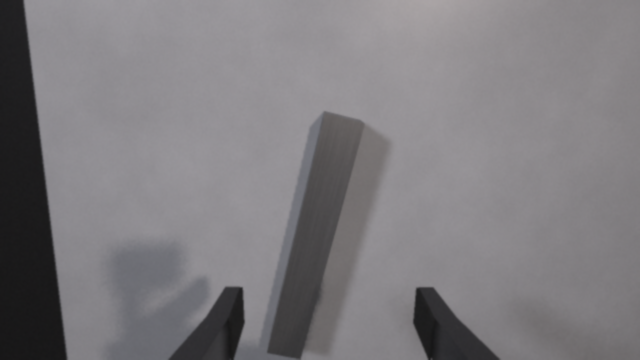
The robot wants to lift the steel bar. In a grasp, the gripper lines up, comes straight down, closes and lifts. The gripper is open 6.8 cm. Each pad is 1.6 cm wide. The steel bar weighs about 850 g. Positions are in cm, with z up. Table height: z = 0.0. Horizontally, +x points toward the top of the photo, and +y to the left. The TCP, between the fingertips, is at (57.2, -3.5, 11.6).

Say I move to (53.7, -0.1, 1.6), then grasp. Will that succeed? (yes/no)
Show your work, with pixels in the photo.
Open fingertips: (225, 264) and (324, 264)
Their height above the table: 1.6 cm
Way in: a finger hits the steel bar at (325, 260).
Answer: no

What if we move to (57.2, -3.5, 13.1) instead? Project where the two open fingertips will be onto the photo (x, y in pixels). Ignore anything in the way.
(235, 330) and (425, 330)

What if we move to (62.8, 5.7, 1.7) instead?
(122, 133) and (231, 134)

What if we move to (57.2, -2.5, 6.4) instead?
(244, 248) and (370, 249)

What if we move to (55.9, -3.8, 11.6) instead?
(252, 333) and (418, 333)
